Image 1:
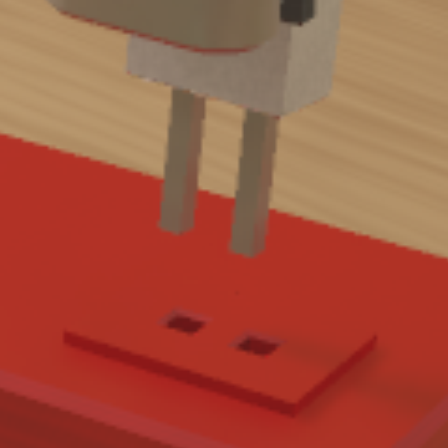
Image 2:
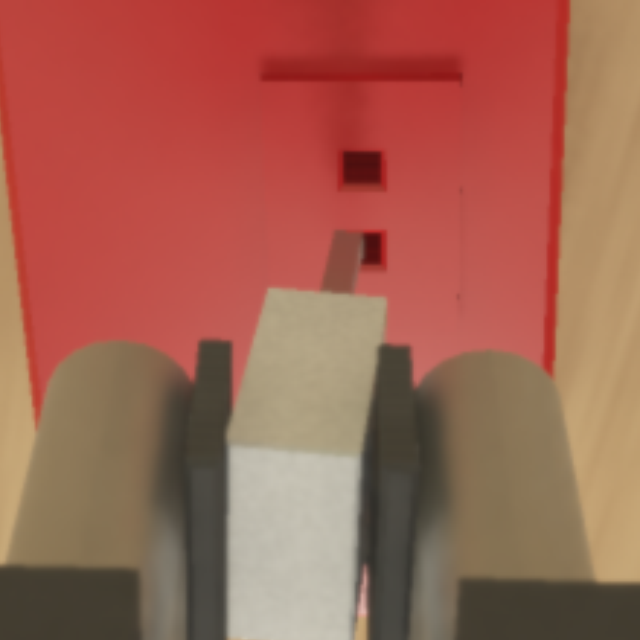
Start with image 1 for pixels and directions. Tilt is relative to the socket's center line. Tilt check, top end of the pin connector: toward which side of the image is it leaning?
Right

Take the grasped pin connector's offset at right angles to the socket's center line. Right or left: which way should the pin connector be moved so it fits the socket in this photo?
right

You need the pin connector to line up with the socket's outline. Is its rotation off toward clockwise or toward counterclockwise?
It's off toward clockwise.

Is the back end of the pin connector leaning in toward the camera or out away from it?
away

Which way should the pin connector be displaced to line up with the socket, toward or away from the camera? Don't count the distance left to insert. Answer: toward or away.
toward

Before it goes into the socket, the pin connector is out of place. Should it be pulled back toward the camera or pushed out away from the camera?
Pulled back
